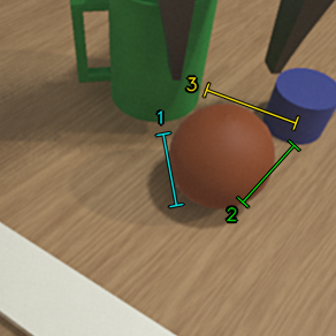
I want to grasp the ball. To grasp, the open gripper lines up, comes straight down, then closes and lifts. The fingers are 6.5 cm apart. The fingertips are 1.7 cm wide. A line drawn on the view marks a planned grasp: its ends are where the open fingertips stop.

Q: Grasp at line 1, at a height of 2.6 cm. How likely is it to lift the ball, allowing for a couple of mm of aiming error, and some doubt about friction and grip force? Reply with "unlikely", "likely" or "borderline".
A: unlikely
